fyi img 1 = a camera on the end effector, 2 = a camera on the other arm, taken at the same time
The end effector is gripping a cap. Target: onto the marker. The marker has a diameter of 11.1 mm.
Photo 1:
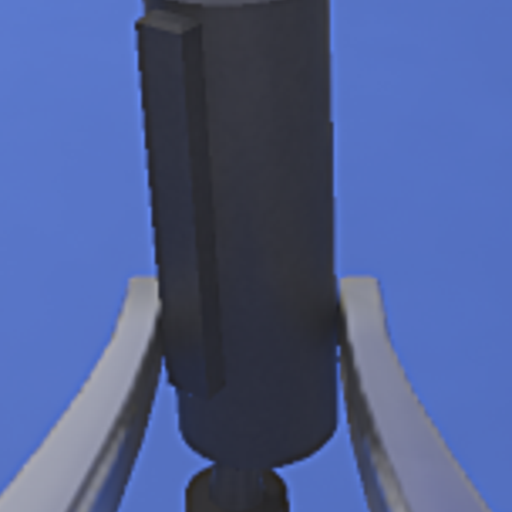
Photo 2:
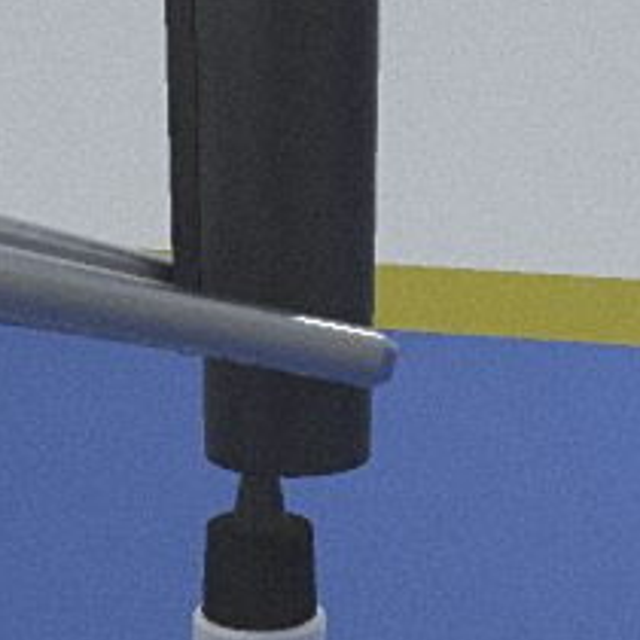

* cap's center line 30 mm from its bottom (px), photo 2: (287, 112)
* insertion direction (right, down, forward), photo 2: [-0.04, 0.92, 0.40]
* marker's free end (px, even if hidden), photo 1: (235, 447)
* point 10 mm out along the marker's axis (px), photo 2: (260, 361)
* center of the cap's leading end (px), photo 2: (288, 456)
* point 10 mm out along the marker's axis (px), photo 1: (233, 361)
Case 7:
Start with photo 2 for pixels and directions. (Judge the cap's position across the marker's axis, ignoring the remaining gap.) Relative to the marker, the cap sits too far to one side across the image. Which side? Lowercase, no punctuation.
right
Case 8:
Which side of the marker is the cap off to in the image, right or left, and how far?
Right, 3 mm
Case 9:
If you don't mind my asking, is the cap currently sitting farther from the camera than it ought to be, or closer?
closer
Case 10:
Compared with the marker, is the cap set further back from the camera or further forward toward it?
Further forward
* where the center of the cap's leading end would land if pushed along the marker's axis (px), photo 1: (258, 434)
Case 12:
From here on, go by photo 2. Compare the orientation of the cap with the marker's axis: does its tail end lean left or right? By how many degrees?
0 deg
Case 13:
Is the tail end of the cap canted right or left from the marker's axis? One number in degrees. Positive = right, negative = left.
0
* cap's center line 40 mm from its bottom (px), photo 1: (237, 30)
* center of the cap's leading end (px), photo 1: (258, 421)
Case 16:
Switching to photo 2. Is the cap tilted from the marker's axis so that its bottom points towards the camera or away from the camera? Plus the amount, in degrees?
towards, 2 deg
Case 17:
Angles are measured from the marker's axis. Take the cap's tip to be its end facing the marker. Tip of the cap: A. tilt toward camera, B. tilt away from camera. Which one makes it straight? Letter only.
B
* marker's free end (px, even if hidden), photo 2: (259, 467)
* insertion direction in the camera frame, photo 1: [0.00, 0.89, 0.46]
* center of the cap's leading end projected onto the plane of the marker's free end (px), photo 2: (288, 472)
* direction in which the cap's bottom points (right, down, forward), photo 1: [0.04, 0.89, 0.46]
